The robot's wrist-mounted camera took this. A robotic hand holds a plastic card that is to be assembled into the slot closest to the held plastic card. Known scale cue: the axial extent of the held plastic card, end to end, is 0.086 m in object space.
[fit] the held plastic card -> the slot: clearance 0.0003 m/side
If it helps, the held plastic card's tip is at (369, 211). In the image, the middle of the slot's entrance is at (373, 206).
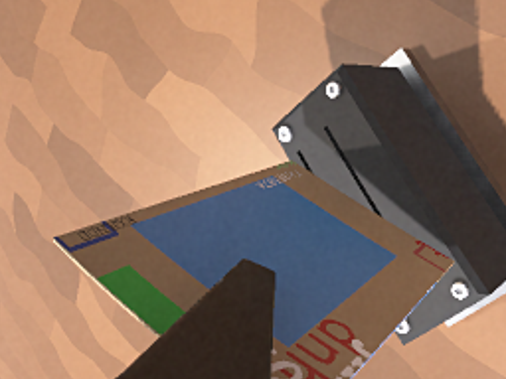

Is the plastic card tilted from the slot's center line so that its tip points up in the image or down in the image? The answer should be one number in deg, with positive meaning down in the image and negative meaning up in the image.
-6
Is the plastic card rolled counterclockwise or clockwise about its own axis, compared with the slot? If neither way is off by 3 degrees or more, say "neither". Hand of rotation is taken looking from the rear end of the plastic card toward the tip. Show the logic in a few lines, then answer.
Across its tip, its midline runs from (295, 163) to (449, 259)
Matched to the slot, that would run from (316, 134) to (424, 286)
So it's rolled about 25° counterclockwise
Answer: counterclockwise
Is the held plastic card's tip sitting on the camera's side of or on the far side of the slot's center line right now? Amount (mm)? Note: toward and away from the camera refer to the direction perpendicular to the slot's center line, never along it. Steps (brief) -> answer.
Tip at (369, 211), slot at (373, 206)
Gap along the axis ≈ 5.7 mm
Pushed straight in, it lands at (379, 207)
Its miss has a component of 5.8 px towards the camera
Scale that way ≈ 2.99 px/mm
Offset = 5.8 / 2.99 = 1.9 mm
Answer: 1.9 mm to the camera's side
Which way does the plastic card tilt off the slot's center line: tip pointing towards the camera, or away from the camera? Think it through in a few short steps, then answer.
Tip at (369, 211)
50 mm back along its center line: (272, 268)
If it were straight, that would be at (247, 250)
The difference has a component of 16.6 px towards the camera
At about 3.45 px/mm, that's 16.6 / 3.45 = 4.8 mm
Its rear end leans asin(4.8 / 50) = 6° that way, so its tip points away from the camera
Answer: away
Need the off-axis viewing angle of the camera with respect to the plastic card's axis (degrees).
28
